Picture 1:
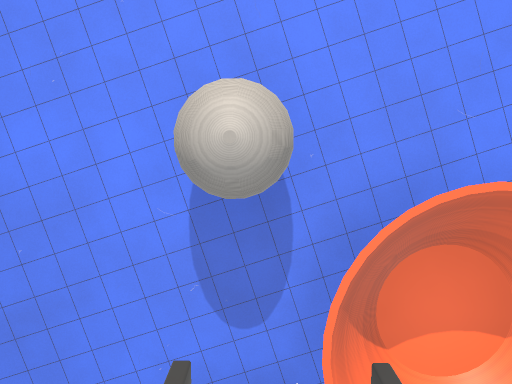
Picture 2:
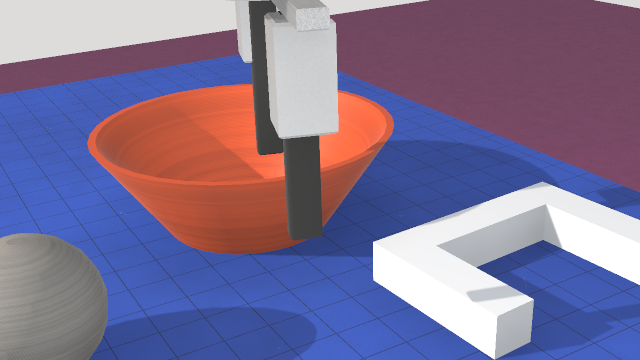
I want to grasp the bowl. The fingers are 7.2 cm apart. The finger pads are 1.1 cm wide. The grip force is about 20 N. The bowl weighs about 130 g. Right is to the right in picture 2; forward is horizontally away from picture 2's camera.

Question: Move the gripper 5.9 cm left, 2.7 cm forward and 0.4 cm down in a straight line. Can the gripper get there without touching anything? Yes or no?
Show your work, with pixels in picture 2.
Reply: Path of the gripper's tip: [285, 188] to [144, 173]
Height above the table: 5.2 cm to 4.8 cm
Nothing is in the way.
Answer: Yes
